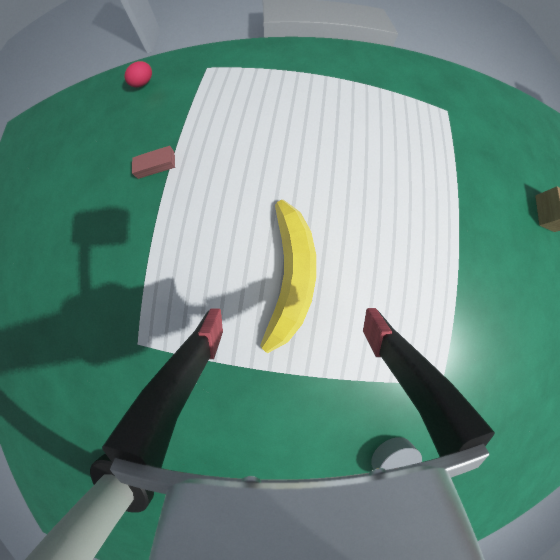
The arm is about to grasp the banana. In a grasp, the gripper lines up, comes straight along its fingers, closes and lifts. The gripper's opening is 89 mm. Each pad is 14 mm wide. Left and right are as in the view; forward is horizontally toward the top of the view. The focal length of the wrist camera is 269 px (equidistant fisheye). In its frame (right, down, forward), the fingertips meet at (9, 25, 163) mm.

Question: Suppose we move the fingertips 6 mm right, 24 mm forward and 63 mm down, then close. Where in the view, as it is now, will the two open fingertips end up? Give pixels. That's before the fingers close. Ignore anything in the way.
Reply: (244, 286) and (348, 286)

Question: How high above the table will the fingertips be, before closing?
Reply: 35 mm

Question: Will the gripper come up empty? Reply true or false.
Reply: true

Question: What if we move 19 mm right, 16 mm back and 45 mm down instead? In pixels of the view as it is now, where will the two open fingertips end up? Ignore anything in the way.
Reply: (257, 336) and (368, 334)

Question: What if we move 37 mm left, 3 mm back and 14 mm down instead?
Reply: (175, 322) and (304, 324)

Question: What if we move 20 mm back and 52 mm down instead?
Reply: (235, 339) and (344, 338)

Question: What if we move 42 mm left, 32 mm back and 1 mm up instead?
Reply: (161, 367) and (298, 372)

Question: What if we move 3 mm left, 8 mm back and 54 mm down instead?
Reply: (232, 325) and (340, 325)

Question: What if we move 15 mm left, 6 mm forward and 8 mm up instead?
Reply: (194, 311) and (344, 312)

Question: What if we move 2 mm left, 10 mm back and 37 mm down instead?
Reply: (230, 329) and (347, 329)

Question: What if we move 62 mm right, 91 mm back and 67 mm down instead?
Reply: (308, 412) and (398, 404)
